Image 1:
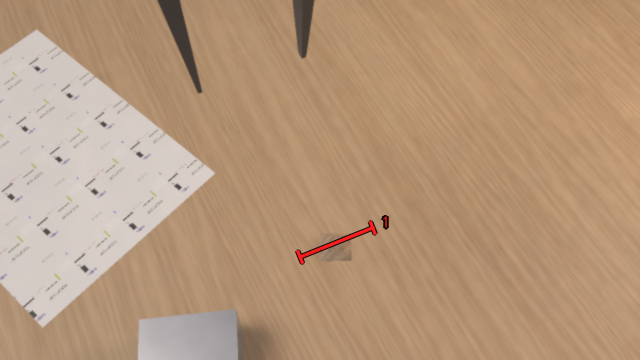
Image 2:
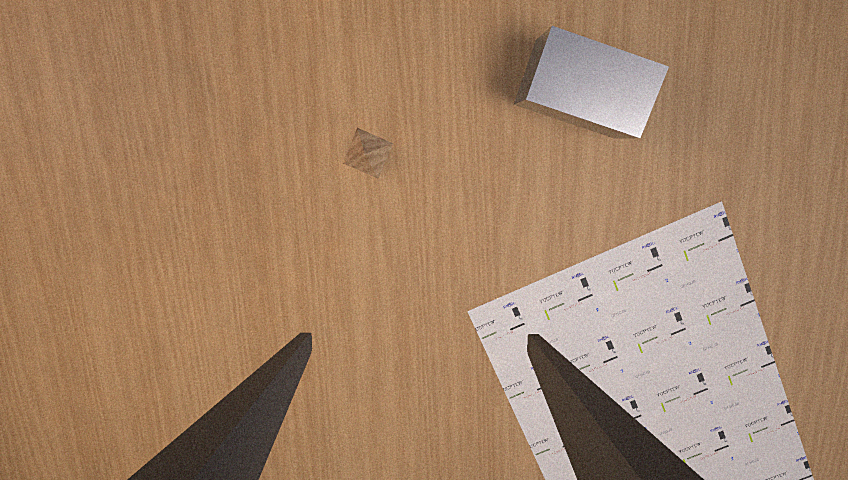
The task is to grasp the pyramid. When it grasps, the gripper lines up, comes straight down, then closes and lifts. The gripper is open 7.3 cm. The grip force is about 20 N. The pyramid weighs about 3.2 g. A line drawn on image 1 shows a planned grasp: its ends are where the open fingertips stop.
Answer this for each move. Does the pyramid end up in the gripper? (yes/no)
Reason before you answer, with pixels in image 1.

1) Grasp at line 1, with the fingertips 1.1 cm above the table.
Open fingertips: [300, 257] and [372, 227]
Way in: clear.
The fingers overlap it by 0.8 cm from their tips.
They meet a corner or a slope.
That's too steep for friction to hold.
Answer: no
